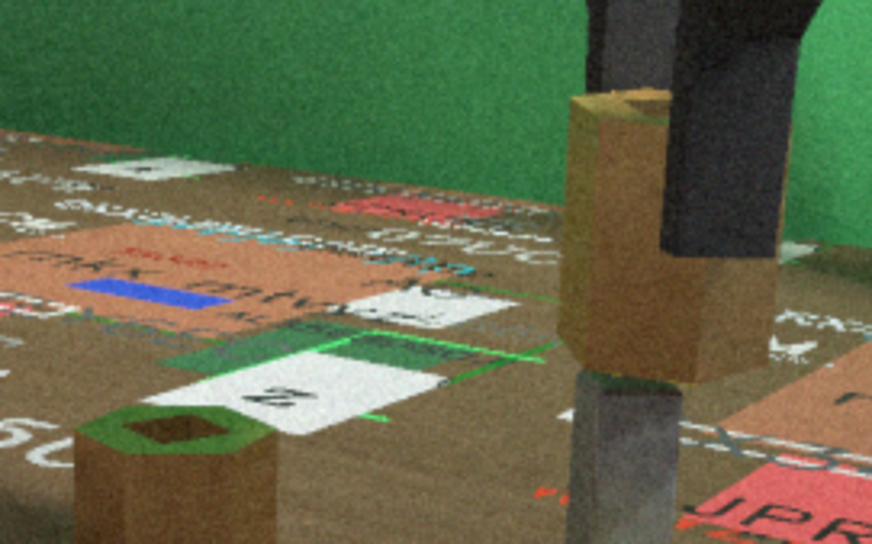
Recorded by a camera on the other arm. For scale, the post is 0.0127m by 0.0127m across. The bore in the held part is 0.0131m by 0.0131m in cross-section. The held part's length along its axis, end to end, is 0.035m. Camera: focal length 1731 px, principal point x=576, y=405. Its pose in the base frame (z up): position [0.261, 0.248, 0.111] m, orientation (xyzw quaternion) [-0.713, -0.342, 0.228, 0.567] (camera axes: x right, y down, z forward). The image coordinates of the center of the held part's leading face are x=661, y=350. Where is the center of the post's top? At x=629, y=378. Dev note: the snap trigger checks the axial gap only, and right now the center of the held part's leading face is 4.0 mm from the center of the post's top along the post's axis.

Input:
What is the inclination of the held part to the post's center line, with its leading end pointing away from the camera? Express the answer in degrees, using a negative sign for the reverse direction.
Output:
+5
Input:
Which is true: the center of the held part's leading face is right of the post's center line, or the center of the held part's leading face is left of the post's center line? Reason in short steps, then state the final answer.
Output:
Leading end at x=661, y=350, post at x=629, y=378
Gap along the axis ≈ 4.0 mm
Pushed straight on, it lands at x=659, y=378
Its miss has a component of 29.6 px right
Scale that way ≈ 6.96 px/mm
Offset = 29.6 / 6.96 = 4.3 mm
Final answer: Right
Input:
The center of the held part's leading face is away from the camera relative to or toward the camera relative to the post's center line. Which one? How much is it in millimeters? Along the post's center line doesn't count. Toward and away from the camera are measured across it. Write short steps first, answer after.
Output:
Leading end at x=661, y=350, post at x=629, y=378
Gap along the axis ≈ 4.0 mm
Pushed straight on, it lands at x=659, y=378
Its miss has a component of 2.3 px away from the camera
Scale that way ≈ 1.63 px/mm
Offset = 2.3 / 1.63 = 1.4 mm
Final answer: 1.4 mm away
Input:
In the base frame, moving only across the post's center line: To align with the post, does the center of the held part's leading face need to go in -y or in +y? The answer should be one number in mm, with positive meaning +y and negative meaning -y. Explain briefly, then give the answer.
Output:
Move right ≈ -4.2 mm, along [0.70, 0.71, 0.00]
Move away from the camera ≈ -1.4 mm, along [-0.71, 0.70, 0.00]
y: -4.2 × 0.71 + -1.4 × 0.7 = -4.0 mm
Final answer: -4.0
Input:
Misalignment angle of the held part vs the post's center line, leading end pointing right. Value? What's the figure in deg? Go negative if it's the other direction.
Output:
0
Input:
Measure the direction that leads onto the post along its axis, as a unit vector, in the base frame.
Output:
[0.00, 0.00, -1.00]
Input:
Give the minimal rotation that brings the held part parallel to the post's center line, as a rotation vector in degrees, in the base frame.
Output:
[-4, -4, 0]
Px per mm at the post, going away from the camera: 1.6
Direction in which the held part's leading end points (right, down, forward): [-0.06, 0.94, 0.34]
